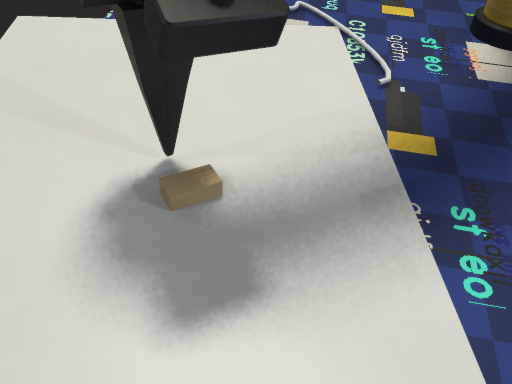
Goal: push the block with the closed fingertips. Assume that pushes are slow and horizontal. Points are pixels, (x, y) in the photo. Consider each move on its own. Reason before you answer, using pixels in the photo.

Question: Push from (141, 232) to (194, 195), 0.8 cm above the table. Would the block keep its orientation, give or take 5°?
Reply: Center of mass: (190, 187)
Looking along the push, its line passes 0.9 cm right of the center of mass.
The fingertip meets that side 68° from head-on, so it slides along it, and the force ends up near the center of mass.
Answer: Yes.

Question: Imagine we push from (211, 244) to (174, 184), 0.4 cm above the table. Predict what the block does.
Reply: Center of mass: (190, 187)
Looking along the push, its line passes 0.9 cm left of the center of mass.
Pushing on the left turns it clockwise.
Answer: It slides, and turns clockwise by about 45° (seen from above).
